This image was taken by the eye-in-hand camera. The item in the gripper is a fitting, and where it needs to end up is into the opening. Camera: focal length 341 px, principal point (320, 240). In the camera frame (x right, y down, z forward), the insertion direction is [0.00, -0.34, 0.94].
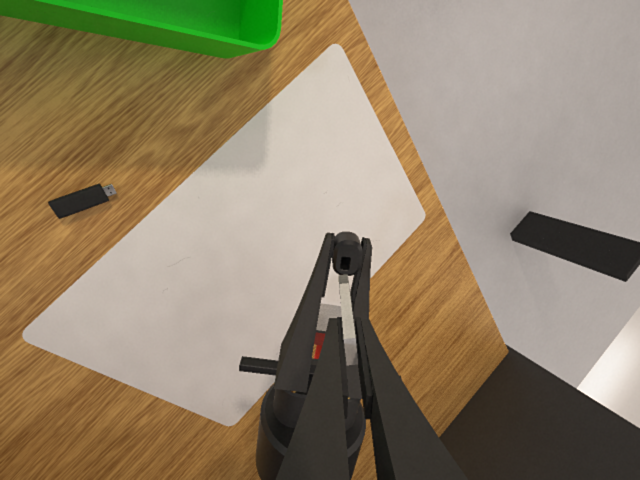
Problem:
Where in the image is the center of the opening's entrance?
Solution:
(345, 263)
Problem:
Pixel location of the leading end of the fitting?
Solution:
(343, 281)
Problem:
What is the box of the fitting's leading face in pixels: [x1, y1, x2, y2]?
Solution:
[338, 273, 349, 288]
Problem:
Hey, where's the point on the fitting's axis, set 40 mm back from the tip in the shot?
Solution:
(349, 336)
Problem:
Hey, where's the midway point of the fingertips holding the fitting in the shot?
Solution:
(348, 326)
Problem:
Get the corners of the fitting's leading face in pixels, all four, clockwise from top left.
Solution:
(338, 274), (347, 273), (349, 287), (339, 288)
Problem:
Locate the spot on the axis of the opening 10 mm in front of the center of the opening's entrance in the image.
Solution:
(346, 271)
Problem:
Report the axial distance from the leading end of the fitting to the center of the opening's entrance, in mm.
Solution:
22.6 mm
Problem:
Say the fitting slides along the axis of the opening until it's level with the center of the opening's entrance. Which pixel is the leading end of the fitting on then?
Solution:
(341, 261)
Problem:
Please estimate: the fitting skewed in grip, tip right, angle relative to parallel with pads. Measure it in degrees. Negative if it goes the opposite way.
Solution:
-0.1
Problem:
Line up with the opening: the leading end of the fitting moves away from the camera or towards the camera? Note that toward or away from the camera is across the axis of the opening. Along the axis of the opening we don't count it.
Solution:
away
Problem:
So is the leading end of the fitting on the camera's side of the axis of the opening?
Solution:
yes
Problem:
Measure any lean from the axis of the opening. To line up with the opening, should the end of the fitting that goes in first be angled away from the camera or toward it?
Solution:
away
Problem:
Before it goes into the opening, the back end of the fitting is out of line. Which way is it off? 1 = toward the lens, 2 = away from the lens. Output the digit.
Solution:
2
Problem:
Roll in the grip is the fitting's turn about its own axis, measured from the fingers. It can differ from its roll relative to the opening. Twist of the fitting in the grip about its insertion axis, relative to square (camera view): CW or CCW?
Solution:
CCW
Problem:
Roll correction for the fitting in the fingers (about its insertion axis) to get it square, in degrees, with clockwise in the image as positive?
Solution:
7.5°
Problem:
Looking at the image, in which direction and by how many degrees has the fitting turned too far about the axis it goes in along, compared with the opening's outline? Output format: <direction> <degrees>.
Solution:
counterclockwise 12.5
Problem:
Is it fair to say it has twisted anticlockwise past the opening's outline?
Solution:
Yes
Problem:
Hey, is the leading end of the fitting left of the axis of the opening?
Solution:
yes
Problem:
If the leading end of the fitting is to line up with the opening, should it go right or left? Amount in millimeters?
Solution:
right, 2.0 mm
